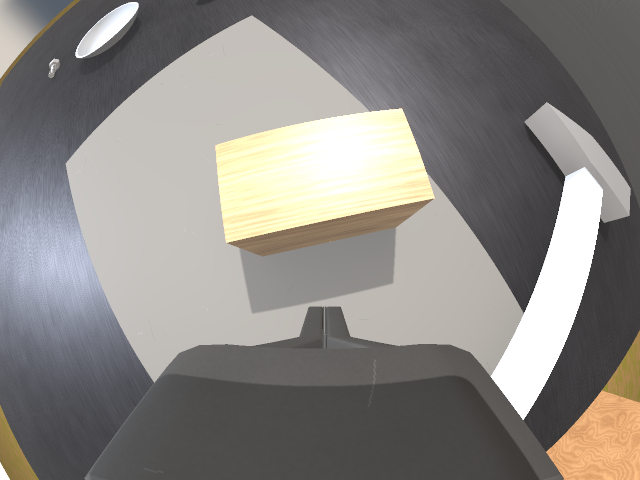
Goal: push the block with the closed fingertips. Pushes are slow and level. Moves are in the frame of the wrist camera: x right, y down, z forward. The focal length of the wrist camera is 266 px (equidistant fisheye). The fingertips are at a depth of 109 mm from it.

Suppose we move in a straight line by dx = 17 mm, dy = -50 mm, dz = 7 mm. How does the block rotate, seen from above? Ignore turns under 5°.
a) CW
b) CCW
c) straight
b

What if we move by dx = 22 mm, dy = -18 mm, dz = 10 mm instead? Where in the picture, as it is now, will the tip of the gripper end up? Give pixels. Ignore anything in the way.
(371, 275)

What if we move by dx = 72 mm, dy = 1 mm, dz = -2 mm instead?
(476, 314)
